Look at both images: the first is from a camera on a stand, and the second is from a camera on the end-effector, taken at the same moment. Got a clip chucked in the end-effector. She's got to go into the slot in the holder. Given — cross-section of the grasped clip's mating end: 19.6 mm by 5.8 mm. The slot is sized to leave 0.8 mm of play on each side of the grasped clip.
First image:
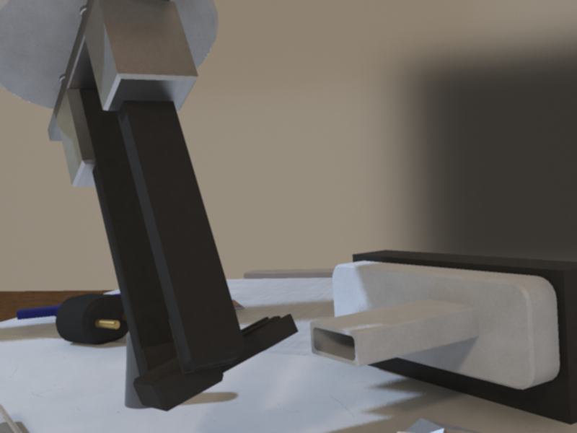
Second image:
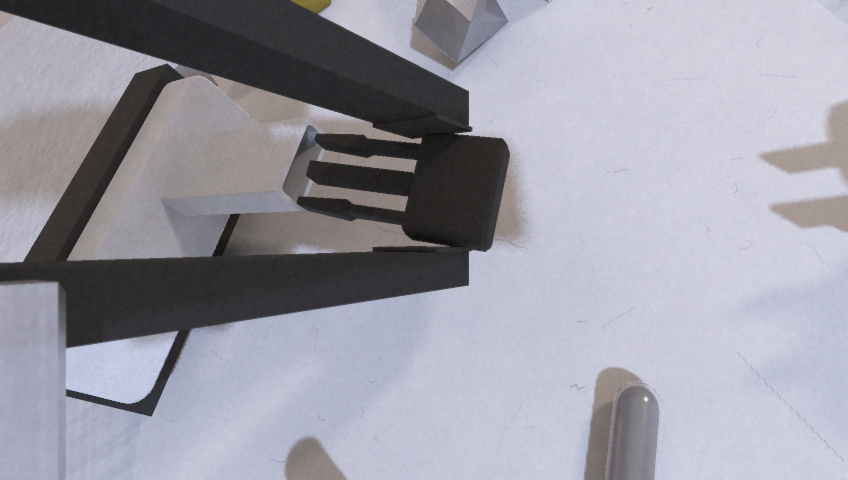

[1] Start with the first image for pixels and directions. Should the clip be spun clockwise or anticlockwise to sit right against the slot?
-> clockwise
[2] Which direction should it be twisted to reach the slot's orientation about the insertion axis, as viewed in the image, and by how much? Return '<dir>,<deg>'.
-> clockwise,12
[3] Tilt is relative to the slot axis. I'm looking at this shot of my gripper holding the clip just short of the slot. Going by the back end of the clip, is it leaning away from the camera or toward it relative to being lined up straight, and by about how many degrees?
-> Away from the camera, 6°
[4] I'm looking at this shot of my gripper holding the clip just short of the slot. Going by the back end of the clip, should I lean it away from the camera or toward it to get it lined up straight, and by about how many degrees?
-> Toward the camera, 6°
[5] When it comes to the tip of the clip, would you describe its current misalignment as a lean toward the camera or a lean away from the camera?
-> Toward
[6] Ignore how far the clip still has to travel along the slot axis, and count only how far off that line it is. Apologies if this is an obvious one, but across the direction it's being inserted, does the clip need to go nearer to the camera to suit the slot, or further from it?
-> nearer
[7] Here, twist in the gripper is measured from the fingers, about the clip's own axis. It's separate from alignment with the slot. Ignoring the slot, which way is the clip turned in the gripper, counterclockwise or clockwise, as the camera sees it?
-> It's turned clockwise in the gripper.
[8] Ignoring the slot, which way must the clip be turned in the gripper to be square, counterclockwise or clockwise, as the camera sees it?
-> It must be turned counterclockwise in the gripper.
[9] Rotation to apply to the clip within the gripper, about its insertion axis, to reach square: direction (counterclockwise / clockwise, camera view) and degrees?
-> counterclockwise, 15°
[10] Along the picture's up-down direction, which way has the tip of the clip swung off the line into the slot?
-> Upward
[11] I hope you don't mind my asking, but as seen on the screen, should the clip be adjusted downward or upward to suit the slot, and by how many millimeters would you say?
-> Downward, 8.7 mm
